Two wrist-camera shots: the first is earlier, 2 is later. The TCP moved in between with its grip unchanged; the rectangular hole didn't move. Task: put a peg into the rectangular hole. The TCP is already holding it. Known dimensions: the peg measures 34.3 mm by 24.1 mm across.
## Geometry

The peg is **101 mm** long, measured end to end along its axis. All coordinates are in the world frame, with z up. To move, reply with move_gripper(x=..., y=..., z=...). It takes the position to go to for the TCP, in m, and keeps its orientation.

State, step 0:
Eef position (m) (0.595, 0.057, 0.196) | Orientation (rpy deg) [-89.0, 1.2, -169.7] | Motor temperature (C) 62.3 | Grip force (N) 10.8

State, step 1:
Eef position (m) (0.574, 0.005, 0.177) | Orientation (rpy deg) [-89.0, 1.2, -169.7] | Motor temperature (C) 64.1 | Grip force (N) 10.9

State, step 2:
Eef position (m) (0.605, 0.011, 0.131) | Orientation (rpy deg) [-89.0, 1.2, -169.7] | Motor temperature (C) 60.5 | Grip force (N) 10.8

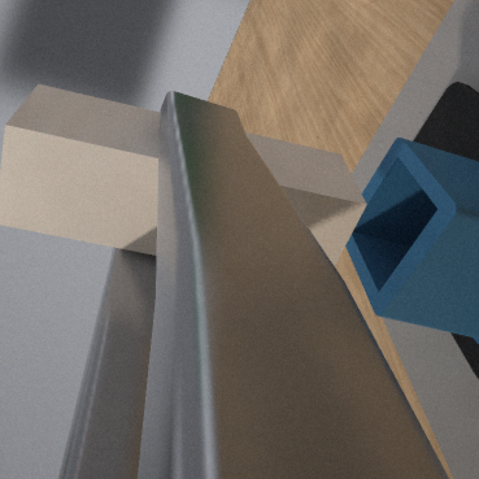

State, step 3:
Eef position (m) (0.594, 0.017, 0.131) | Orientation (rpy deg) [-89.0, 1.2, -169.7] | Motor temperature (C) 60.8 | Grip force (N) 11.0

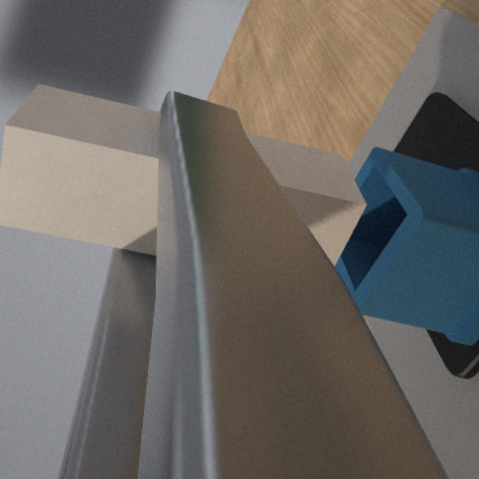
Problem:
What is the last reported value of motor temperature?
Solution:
60.8 C
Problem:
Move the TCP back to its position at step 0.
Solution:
move_gripper(x=0.595, y=0.057, z=0.196)
